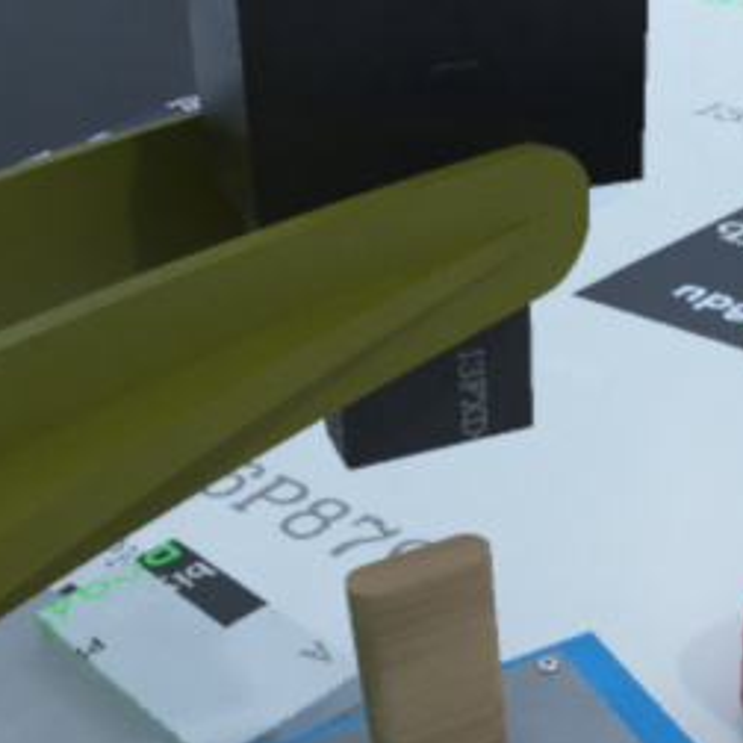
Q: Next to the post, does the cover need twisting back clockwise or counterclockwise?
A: counterclockwise
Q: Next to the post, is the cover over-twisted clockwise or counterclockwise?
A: clockwise
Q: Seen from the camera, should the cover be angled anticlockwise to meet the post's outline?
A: Yes
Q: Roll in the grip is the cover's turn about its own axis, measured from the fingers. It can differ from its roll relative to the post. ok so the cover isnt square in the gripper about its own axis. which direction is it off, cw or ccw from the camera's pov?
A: cw
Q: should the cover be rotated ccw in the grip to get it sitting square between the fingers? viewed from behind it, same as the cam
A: yes
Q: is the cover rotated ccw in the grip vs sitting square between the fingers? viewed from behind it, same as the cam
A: no
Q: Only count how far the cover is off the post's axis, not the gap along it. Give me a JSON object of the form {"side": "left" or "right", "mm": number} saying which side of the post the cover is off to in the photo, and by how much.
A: {"side": "right", "mm": 4.0}
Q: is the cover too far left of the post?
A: no
